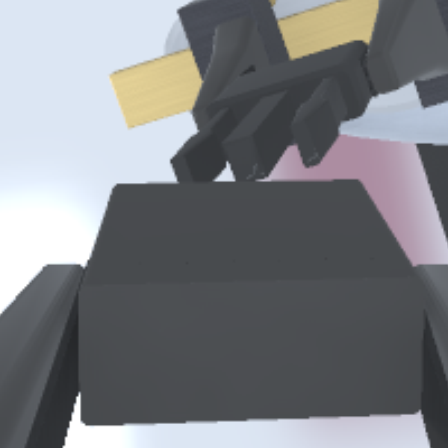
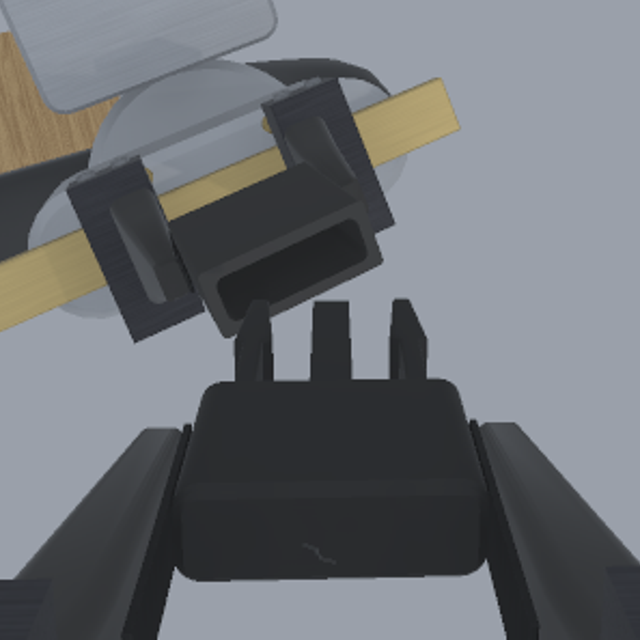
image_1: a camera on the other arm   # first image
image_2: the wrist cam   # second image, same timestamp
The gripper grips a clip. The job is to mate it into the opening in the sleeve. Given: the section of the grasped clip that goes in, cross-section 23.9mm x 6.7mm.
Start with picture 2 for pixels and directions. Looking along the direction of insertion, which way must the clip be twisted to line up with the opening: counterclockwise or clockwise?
counterclockwise
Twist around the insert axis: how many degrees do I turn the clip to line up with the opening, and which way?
20°, counterclockwise
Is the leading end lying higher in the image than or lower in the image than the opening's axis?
higher
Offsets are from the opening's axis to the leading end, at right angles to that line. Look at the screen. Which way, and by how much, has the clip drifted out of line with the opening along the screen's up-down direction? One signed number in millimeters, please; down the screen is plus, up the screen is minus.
-1 mm
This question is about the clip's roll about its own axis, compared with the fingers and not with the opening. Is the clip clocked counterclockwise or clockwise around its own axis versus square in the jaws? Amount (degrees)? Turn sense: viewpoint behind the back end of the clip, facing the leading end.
0 deg
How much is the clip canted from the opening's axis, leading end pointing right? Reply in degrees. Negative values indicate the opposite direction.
+18
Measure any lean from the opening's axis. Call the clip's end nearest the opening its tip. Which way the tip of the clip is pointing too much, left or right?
It points too much to the right.
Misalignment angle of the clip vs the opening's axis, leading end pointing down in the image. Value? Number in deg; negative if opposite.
-1
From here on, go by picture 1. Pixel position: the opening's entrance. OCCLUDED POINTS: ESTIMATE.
(238, 232)
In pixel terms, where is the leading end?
(243, 161)
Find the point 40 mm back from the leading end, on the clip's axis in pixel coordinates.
(299, 90)
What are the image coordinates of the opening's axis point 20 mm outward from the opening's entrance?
(233, 186)
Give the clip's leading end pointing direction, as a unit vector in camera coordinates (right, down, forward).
[-0.22, 0.16, -0.96]
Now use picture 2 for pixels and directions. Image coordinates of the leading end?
(331, 322)
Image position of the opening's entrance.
(294, 269)
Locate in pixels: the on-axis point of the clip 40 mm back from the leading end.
(331, 489)
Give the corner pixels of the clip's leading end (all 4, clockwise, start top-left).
(251, 300), (410, 298), (409, 344), (252, 346)
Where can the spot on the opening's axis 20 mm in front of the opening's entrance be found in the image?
(332, 312)
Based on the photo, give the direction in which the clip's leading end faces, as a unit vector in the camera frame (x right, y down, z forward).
[-0.04, -0.20, 0.98]
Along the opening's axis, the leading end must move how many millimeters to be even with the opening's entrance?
26 mm
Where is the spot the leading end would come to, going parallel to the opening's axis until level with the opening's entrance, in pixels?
(280, 263)
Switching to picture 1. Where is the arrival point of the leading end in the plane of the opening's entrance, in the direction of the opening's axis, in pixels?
(253, 216)
